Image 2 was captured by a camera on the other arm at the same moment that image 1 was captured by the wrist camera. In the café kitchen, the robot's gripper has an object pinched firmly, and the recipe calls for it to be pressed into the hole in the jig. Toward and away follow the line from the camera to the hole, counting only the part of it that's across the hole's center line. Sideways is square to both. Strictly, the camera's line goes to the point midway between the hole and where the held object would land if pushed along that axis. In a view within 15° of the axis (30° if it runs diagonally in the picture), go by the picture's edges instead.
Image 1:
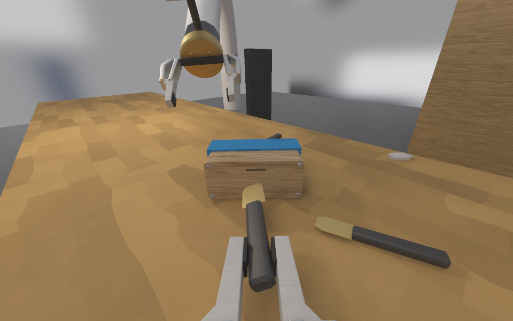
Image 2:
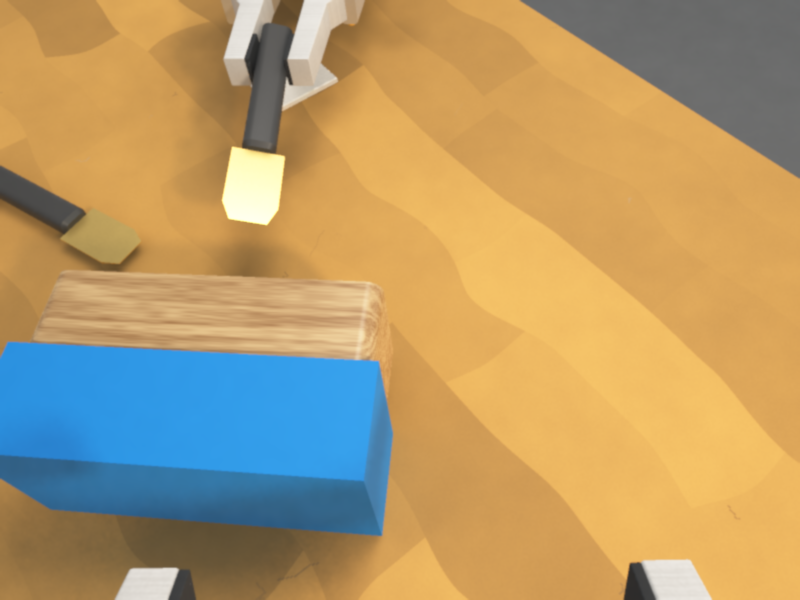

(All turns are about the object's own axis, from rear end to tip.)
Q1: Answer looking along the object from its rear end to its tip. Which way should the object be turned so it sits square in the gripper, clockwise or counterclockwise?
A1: clockwise

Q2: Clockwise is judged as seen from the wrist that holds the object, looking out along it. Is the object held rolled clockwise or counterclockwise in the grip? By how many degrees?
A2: 18.7° counterclockwise

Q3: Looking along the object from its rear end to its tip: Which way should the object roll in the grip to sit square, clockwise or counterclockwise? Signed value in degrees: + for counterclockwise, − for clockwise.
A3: -18.7

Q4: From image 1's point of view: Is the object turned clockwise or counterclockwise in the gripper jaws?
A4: counterclockwise
